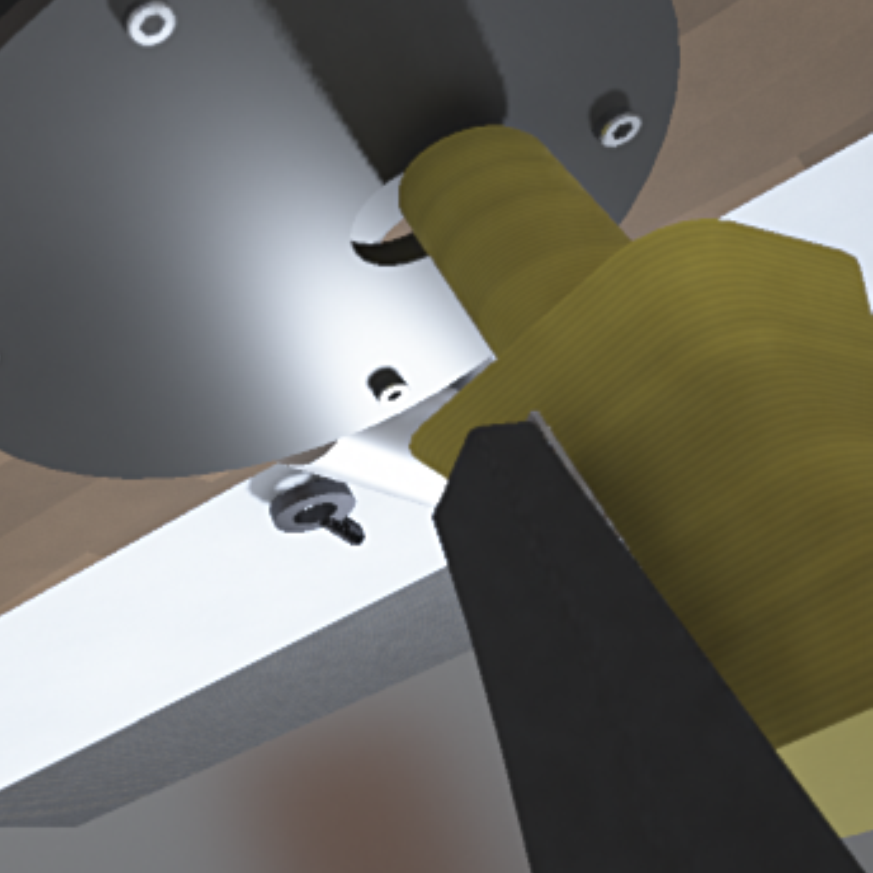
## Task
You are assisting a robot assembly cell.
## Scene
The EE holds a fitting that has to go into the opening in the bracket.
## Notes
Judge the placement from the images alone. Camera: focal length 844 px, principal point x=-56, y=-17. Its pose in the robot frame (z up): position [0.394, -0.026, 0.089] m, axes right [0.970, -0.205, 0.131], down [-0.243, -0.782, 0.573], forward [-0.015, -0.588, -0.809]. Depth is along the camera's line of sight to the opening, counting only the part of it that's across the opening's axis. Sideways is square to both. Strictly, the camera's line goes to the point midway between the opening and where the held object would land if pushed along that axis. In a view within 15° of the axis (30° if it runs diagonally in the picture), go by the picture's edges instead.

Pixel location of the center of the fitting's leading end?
x=467, y=177
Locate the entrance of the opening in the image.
x=417, y=216
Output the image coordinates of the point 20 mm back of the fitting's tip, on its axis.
x=591, y=336
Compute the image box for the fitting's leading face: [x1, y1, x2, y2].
[397, 125, 539, 224]
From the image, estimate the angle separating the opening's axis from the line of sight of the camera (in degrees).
58
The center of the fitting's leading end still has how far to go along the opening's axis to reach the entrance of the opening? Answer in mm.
1.8 mm
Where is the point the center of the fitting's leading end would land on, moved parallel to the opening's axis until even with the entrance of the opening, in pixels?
x=456, y=166
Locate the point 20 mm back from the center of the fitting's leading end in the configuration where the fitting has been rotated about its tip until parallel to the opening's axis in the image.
x=619, y=326
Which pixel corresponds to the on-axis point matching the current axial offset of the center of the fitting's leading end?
x=427, y=227
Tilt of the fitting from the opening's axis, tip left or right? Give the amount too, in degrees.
7° right
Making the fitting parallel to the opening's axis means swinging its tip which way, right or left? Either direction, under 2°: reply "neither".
left
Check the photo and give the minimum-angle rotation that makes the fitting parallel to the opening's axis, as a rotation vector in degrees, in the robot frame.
[-1, 7, -1]
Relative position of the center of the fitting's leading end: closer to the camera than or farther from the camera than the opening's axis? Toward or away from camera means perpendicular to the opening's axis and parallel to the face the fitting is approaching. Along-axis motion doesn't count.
closer
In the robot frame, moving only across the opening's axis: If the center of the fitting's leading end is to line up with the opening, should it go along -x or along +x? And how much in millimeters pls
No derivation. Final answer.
4.2 mm -x
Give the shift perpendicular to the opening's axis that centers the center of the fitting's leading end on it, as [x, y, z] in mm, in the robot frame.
[-4.2, -6.6, 0.8]
